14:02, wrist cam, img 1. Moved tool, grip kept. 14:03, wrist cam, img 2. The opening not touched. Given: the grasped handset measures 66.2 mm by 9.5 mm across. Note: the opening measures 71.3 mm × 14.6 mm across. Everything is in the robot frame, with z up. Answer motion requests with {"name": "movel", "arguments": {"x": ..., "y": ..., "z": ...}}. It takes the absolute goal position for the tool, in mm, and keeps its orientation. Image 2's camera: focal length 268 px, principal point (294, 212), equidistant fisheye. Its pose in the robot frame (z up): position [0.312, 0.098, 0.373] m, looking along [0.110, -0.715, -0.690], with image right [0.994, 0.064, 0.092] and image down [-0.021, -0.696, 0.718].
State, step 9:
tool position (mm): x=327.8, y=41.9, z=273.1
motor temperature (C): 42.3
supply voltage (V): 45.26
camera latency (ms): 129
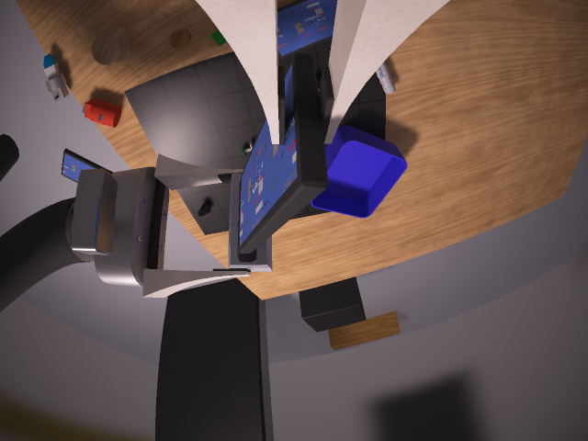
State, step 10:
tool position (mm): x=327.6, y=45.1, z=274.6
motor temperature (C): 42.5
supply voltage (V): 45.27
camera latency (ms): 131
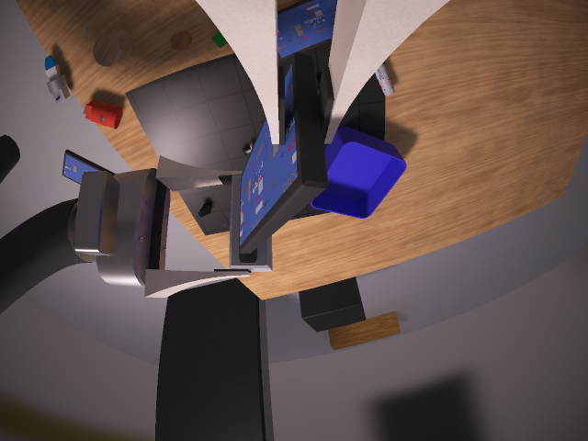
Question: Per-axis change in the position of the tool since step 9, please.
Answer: x=-0.2, y=3.2, z=1.5
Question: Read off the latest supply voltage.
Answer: 45.27 V
